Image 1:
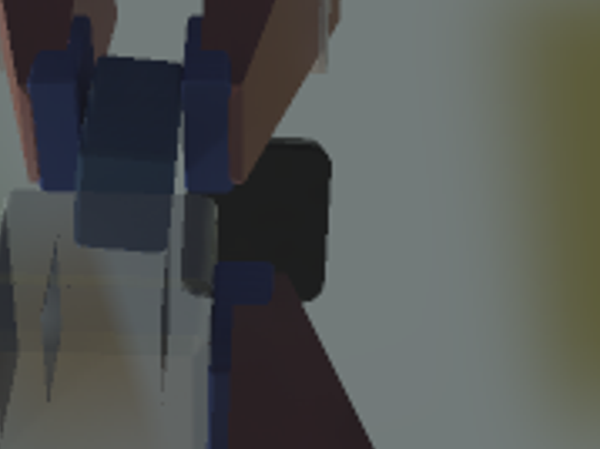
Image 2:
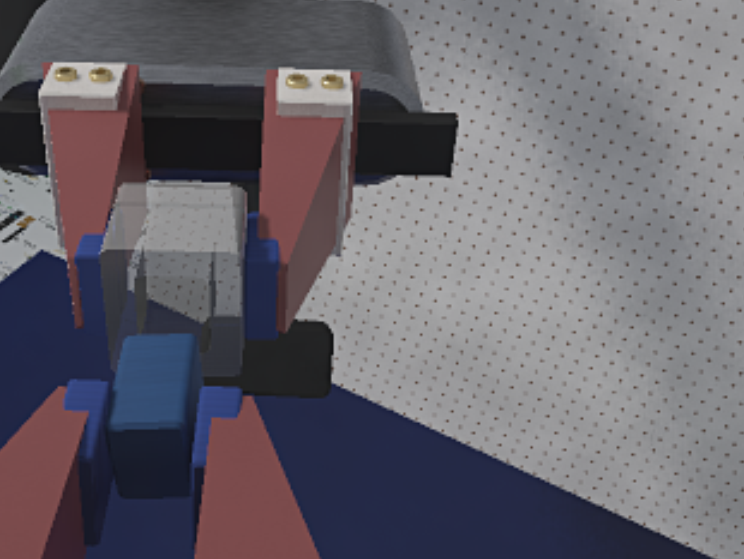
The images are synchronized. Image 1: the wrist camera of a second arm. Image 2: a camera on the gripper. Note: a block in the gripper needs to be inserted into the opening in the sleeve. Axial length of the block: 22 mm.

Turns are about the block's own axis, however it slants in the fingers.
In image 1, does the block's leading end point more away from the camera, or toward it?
Toward
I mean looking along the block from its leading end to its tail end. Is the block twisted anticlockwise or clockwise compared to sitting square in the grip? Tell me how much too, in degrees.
Clockwise, 7°
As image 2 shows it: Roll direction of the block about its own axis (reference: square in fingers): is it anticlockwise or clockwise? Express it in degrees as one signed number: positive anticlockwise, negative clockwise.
7
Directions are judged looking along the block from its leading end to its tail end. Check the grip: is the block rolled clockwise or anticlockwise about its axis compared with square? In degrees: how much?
Clockwise, 7°
